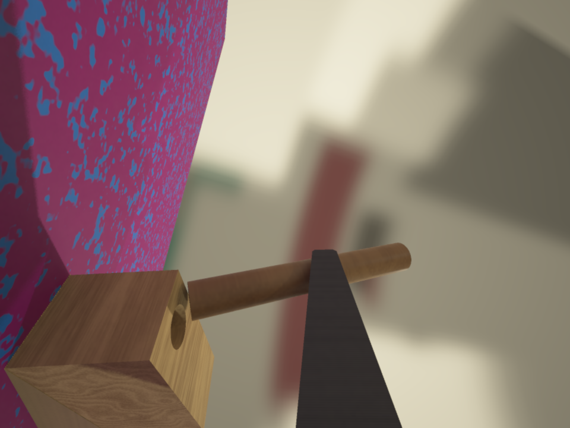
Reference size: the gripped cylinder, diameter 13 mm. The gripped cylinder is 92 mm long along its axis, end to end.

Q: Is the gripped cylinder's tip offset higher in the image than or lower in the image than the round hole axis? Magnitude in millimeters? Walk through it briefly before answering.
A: Tip at (189, 301), round hole at (178, 326)
Gap along the axis ≈ 2.5 mm
Pushed straight in, it lands at (182, 301)
Its miss has a component of 24.7 px toward the top of the picture
Scale that way ≈ 3.23 px/mm
Offset = 24.7 / 3.23 = 7.6 mm
Answer: Higher, 7.6 mm

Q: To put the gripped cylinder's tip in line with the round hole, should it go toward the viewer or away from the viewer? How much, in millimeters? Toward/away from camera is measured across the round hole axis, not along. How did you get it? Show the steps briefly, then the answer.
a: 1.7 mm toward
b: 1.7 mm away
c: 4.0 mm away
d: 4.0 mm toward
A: Tip at (189, 301), round hole at (178, 326)
Gap along the axis ≈ 2.5 mm
Pushed straight in, it lands at (182, 301)
Its miss has a component of 1.8 px away from the viewer
Scale that way ≈ 1.07 px/mm
Offset = 1.8 / 1.07 = 1.7 mm
Answer: a

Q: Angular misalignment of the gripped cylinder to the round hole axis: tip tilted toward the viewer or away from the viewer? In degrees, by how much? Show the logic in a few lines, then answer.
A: If it were straight, the gripped cylinder would be seen about 72° from end-on
It's seen about 91° from end-on
Its back end leans 91 - 72 = 19° away from the viewer, so its tip points toward the viewer
Answer: Toward, 19 degrees

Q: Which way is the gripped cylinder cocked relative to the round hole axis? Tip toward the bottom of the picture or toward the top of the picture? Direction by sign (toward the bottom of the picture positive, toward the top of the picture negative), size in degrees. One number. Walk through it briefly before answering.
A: Tip at (189, 301)
50 mm back along its center line: (319, 273)
If it were straight, that would be at (337, 293)
The difference has a component of 24.0 px toward the top of the picture
At about 2.77 px/mm, that's 24.0 / 2.77 = 8.7 mm
Its back end leans asin(8.7 / 50) = 10° that way, so its tip points toward the bottom of the picture
Answer: 10
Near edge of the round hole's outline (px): (170, 327)
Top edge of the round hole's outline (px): (180, 304)
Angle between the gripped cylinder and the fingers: 110 degrees
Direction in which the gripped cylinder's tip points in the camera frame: [-0.92, 0.11, -0.37]
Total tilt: 21 degrees
